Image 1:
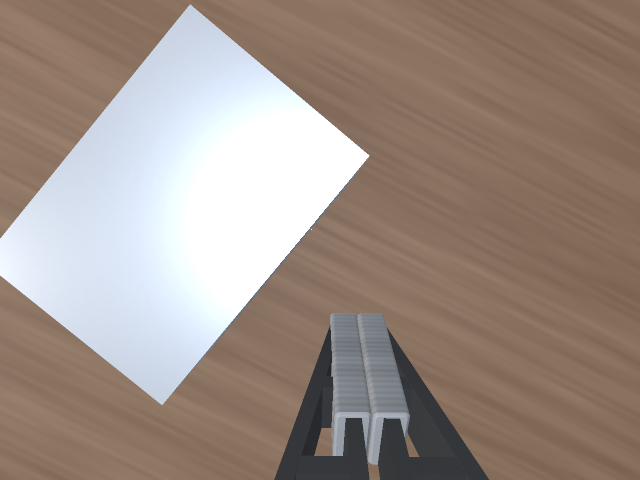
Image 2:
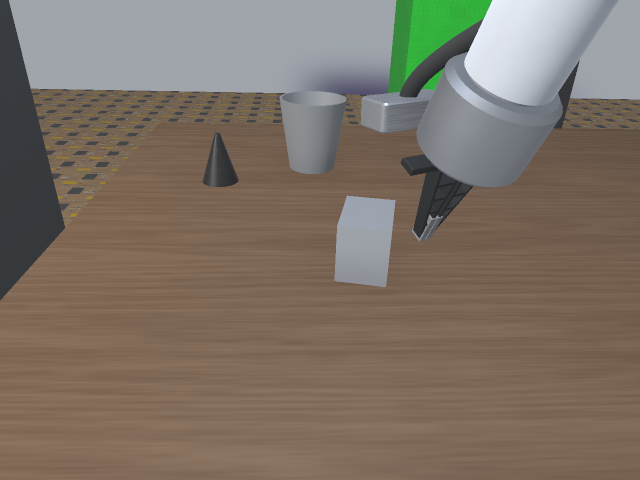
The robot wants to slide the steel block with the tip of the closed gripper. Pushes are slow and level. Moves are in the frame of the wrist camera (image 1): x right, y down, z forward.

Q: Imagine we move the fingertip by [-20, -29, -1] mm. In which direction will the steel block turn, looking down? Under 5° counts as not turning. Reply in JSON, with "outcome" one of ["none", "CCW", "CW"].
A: {"outcome": "CCW"}

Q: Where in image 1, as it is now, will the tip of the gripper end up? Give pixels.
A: [271, 214]

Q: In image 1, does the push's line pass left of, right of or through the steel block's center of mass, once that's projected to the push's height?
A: Right of it

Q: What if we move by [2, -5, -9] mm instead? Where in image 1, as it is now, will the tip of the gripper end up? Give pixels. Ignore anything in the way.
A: [370, 321]

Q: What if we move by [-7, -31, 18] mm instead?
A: [325, 213]

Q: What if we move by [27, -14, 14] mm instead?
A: [445, 270]
